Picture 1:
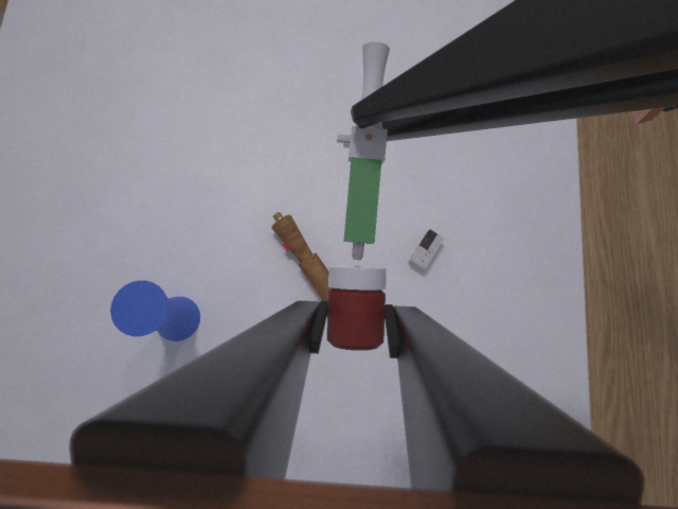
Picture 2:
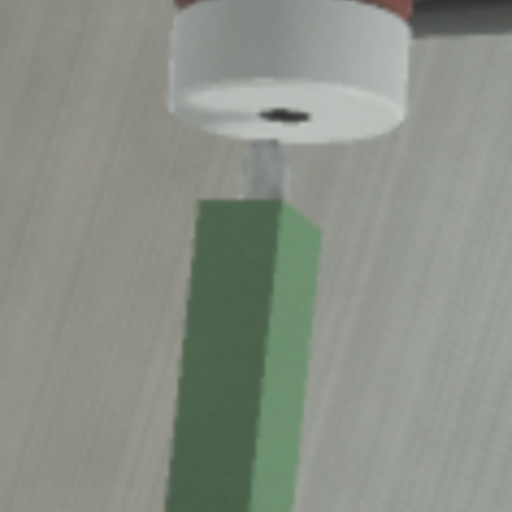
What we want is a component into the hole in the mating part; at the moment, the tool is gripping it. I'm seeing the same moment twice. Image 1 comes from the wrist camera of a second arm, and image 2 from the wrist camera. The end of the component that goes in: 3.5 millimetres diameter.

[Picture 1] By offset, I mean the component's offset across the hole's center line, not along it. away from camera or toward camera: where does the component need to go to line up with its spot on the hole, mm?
toward camera, 1.1 mm

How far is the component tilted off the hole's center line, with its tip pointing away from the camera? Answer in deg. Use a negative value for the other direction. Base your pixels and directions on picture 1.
-1

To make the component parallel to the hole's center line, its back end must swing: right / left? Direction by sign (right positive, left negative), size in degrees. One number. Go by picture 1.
-3

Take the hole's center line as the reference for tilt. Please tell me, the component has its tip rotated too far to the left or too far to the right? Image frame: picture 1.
Too far to the left.

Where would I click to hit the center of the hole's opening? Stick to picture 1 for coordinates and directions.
(357, 266)

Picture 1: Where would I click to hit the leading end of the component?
(357, 259)

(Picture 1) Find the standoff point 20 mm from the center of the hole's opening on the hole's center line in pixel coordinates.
(359, 200)

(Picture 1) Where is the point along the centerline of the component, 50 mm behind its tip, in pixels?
(371, 98)

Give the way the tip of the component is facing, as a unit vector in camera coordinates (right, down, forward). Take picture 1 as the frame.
[-0.09, 1.00, -0.02]

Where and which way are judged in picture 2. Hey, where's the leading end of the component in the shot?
(269, 143)

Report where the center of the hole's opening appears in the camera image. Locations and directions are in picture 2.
(284, 116)

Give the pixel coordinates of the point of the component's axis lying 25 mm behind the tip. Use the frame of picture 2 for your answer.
(233, 479)

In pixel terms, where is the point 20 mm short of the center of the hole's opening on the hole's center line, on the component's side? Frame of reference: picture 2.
(267, 387)

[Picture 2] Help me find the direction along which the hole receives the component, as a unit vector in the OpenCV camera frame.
[0.07, -1.00, 0.03]

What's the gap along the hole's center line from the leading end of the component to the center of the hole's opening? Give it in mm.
1.9 mm

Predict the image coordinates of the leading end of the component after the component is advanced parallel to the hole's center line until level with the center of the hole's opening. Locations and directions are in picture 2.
(271, 117)

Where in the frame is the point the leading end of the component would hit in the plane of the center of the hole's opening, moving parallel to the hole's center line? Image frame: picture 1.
(356, 266)

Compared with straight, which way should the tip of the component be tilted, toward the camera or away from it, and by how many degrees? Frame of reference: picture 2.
Toward the camera, 3°

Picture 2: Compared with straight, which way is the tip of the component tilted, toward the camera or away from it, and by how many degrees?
Away from the camera, 3°
